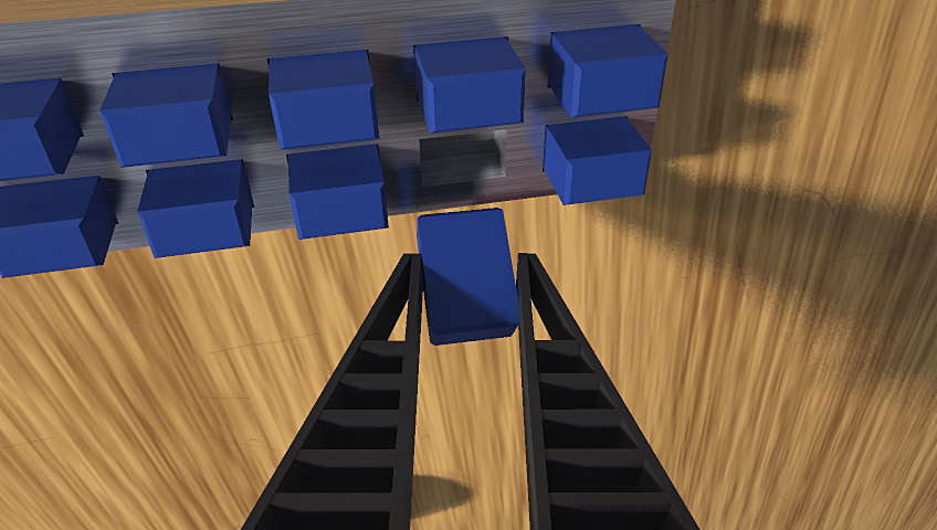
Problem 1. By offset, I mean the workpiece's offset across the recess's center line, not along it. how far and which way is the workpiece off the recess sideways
5.2 mm left
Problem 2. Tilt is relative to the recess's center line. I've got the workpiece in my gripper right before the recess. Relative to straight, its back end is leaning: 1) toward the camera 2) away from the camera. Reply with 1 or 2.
2
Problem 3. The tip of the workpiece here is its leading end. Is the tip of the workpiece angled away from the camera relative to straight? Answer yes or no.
no
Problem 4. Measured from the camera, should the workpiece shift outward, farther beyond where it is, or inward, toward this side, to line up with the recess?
Inward
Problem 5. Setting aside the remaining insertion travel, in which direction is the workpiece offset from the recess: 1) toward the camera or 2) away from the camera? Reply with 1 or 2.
2
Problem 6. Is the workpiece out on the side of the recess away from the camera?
Yes
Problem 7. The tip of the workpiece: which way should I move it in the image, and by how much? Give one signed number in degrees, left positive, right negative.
10°
